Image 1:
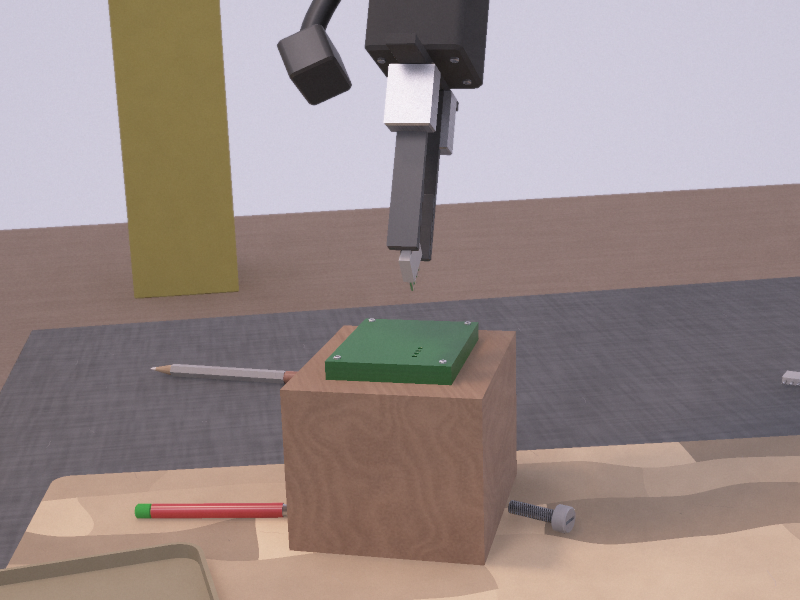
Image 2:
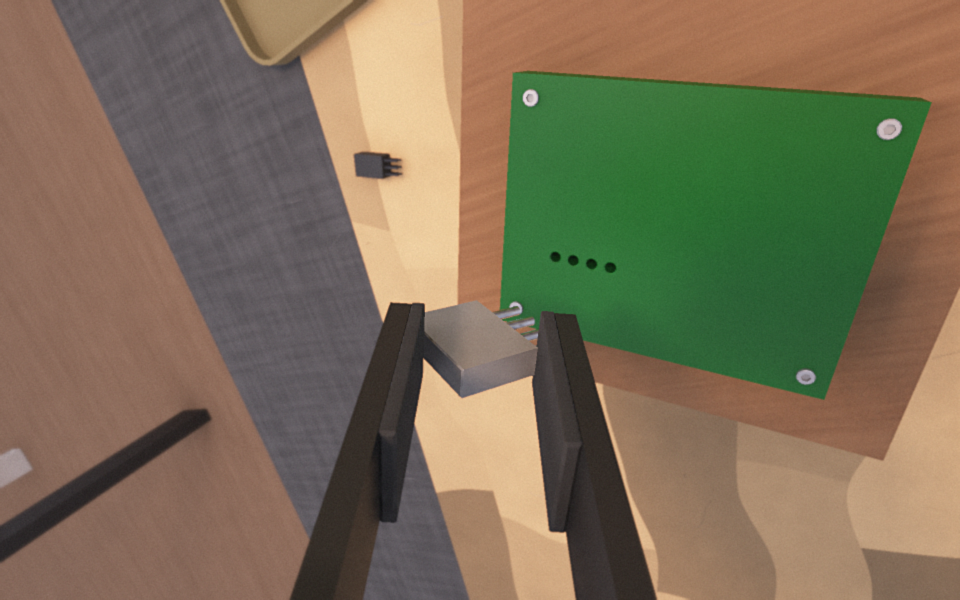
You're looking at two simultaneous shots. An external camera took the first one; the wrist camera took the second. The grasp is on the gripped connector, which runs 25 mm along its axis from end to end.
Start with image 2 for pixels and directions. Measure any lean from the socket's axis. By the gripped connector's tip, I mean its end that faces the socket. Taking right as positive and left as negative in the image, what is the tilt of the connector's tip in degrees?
32°
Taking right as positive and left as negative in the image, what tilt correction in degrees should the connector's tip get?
-32°
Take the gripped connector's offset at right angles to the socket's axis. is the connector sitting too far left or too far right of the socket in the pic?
too far right
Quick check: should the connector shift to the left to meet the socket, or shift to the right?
It should shift to the left.
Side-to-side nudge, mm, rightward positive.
-2 mm
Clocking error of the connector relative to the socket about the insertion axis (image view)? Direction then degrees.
CW 2 deg
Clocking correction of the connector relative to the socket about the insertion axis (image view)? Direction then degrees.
CCW 2 deg
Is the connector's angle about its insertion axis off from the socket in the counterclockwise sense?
No.
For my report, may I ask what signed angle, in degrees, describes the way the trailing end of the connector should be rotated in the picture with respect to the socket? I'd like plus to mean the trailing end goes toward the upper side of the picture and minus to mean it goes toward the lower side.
-2°
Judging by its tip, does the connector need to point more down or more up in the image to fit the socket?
up
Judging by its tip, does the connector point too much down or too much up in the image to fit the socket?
down
